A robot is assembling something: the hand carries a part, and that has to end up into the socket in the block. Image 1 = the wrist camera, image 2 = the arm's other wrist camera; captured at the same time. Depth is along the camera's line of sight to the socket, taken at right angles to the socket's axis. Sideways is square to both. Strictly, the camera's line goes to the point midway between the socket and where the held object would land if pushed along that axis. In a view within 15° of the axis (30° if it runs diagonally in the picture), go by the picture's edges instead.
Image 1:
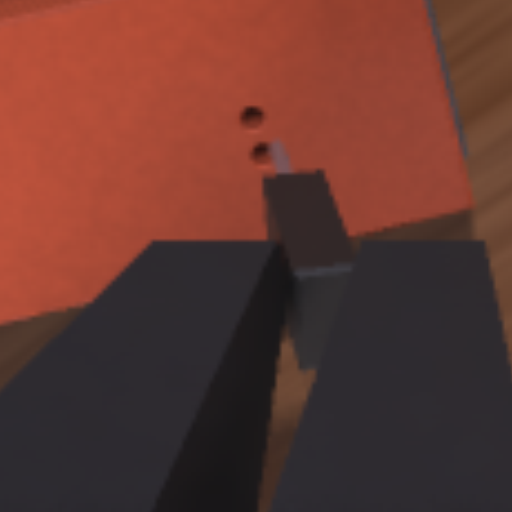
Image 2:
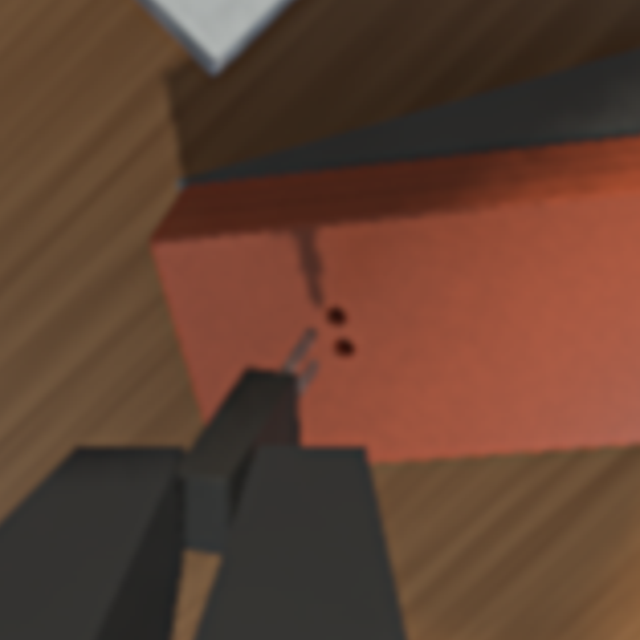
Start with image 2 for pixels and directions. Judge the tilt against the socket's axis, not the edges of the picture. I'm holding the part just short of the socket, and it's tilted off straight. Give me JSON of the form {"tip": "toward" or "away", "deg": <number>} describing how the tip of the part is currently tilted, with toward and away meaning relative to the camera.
{"tip": "toward", "deg": 3}
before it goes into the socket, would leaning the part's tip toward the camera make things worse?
yes
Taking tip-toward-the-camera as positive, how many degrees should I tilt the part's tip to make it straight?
-3 degrees
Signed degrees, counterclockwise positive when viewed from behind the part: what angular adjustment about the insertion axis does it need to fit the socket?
+10
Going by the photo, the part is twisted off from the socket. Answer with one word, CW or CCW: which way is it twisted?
CW
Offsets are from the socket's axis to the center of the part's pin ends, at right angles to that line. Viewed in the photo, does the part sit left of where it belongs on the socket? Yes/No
Yes
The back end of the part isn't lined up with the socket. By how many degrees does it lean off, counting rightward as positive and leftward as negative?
-5°
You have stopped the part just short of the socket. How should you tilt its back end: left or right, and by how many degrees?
Right, 5°
